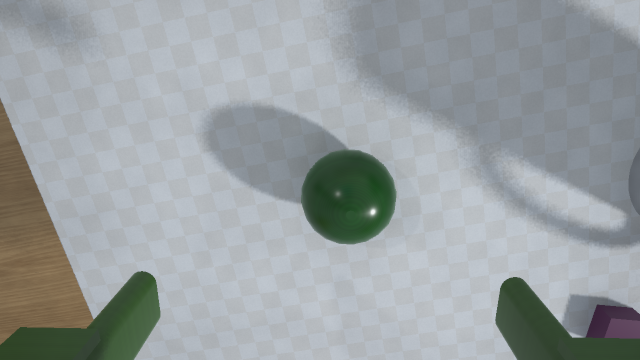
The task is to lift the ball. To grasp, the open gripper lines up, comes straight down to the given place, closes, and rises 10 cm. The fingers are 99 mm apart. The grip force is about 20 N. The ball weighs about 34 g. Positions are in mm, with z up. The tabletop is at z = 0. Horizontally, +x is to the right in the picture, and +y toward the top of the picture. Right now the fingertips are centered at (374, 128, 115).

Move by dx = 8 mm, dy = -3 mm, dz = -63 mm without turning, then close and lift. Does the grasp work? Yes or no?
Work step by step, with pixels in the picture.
Open fingertips: (234, 221) and (458, 224)
Their height above the table: 52 mm
Way in: clear.
Between the pads: nothing. They close 4 mm short of it.
Answer: No

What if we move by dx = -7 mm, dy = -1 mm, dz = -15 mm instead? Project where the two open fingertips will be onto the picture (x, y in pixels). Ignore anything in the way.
(156, 271) and (455, 276)

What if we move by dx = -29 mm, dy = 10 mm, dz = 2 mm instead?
(53, 267) and (399, 273)
